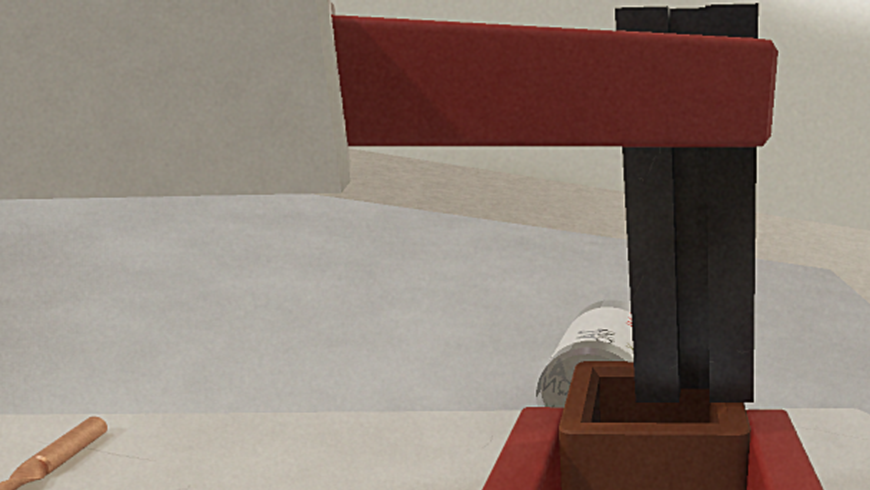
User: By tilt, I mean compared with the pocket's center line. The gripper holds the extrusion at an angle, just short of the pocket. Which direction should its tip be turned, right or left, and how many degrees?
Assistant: Left, 3 degrees
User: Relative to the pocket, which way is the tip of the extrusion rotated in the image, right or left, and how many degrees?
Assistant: Right, 3 degrees
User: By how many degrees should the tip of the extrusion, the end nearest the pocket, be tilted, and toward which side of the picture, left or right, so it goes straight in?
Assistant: 3° to the left
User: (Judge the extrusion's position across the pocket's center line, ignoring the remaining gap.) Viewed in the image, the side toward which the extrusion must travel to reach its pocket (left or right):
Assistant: Left
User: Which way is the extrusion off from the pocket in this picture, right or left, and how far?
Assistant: Right, 7.3 mm
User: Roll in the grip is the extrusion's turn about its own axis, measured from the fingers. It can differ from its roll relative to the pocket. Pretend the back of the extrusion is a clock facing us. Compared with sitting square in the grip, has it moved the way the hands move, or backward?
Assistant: It has moved the way the hands move, 25°.
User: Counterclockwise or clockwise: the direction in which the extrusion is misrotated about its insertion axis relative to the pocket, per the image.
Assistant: clockwise
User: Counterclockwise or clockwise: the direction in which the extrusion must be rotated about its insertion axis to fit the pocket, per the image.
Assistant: counterclockwise
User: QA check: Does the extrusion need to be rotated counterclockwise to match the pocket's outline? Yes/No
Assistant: Yes
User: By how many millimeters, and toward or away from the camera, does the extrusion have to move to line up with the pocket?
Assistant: 5.0 mm toward the camera.
